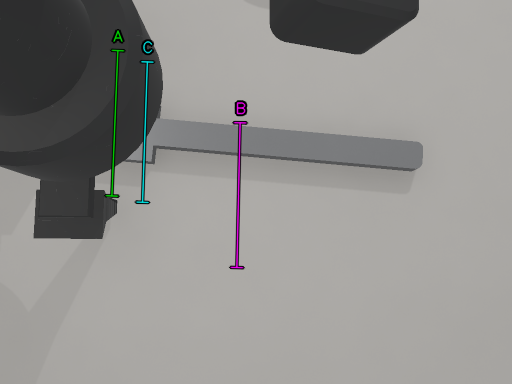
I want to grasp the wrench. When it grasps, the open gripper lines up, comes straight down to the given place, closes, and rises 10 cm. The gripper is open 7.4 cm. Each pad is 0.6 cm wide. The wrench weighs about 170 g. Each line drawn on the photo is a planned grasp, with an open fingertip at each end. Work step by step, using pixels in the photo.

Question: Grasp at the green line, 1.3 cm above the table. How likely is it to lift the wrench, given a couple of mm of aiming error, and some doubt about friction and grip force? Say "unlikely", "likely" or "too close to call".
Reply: Open fingertips: (111, 195) and (117, 50)
Way in: clear.
Between the pads: nothing. They close 0.5 cm short of it.
Answer: unlikely
